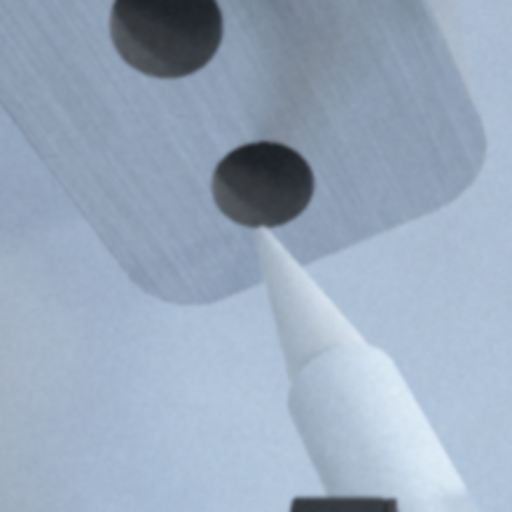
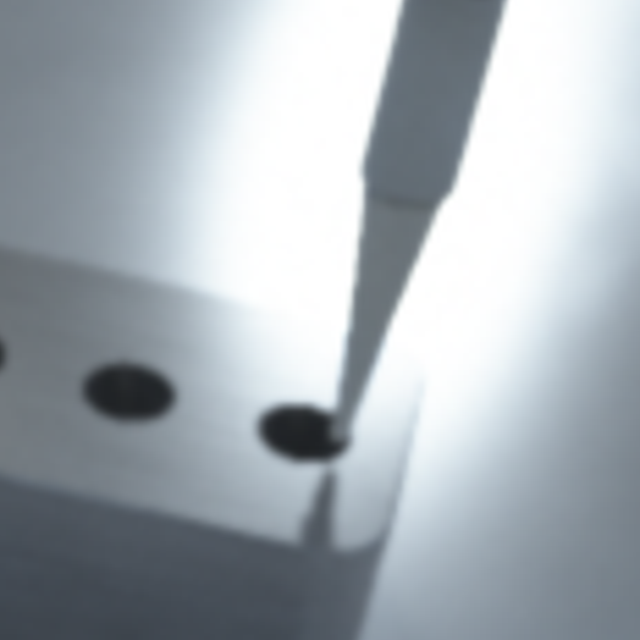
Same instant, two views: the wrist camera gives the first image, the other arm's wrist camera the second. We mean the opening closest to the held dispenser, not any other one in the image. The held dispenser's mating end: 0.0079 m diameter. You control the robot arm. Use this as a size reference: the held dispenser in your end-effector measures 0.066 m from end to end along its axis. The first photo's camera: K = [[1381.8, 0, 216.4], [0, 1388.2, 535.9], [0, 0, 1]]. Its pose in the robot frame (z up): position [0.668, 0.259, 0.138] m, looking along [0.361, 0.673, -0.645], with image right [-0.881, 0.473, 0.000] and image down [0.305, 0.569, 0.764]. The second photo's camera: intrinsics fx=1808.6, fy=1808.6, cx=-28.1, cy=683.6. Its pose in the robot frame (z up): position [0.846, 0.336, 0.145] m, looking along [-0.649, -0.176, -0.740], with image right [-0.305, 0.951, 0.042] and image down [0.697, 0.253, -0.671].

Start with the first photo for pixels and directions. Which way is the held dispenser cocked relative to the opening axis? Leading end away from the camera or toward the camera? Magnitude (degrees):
Away, 6°
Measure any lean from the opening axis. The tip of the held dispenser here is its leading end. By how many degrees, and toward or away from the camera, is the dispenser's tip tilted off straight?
6 degrees, away from the camera.
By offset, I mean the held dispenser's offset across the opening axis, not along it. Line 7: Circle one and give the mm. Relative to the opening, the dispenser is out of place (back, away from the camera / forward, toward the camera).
Back, away from the camera, 4 mm
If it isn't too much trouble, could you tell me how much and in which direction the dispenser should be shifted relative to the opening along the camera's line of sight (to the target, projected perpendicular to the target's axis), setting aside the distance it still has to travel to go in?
4 mm toward the camera
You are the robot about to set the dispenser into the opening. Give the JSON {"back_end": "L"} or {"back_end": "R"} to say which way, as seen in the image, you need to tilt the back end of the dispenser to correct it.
{"back_end": "L"}
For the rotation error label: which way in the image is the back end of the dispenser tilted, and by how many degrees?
Right, 14°
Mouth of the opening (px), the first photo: (262, 186)
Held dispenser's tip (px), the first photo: (261, 234)
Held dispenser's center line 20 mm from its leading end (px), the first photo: (322, 353)
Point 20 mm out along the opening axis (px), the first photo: (267, 329)
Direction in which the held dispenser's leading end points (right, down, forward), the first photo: [-0.24, -0.66, 0.71]
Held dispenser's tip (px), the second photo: (339, 438)
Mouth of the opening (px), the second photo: (304, 432)
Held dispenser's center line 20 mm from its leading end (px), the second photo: (390, 242)
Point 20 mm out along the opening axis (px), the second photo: (342, 264)
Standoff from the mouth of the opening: 2 mm
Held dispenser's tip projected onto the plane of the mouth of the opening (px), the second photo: (335, 453)
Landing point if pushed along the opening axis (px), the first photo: (260, 221)
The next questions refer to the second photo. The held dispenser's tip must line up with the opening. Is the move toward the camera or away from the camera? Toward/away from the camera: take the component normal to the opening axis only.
Away
